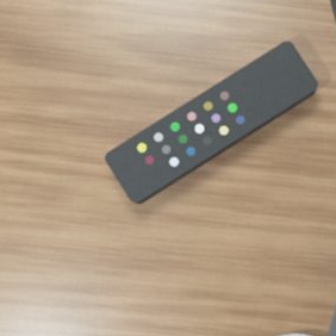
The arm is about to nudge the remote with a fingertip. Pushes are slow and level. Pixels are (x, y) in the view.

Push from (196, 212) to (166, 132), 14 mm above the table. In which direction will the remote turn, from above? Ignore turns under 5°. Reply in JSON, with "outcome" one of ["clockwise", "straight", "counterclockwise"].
{"outcome": "clockwise"}
